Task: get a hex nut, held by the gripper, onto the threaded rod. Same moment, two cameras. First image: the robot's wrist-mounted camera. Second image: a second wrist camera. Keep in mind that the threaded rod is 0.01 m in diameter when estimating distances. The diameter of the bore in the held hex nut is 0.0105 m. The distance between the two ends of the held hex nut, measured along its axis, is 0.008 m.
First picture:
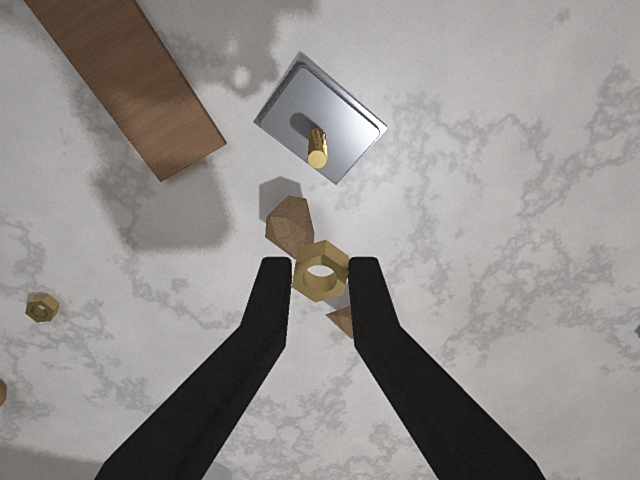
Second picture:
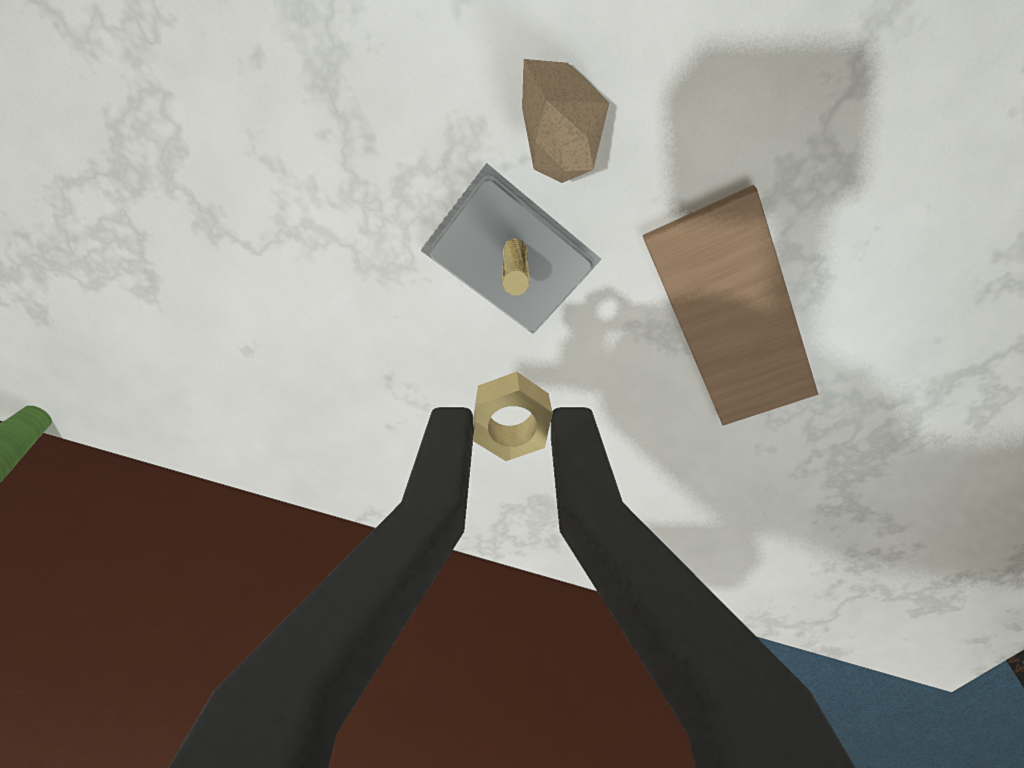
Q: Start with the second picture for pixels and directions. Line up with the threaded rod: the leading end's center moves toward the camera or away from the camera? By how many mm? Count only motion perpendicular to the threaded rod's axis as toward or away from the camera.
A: away, 3 mm

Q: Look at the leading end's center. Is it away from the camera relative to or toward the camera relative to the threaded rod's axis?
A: toward

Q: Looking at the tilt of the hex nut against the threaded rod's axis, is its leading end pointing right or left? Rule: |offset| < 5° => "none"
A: none
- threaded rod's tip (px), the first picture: x=317, y=159
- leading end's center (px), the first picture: x=321, y=263
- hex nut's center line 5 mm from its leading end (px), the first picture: x=320, y=272
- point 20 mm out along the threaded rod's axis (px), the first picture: x=316, y=175
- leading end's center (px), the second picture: x=510, y=406
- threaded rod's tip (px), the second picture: x=515, y=283
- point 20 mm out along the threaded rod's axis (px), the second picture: x=516, y=305
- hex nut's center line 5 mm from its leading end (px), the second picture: x=511, y=418
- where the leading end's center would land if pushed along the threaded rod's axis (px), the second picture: x=510, y=274
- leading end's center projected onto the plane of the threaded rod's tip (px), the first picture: x=320, y=166
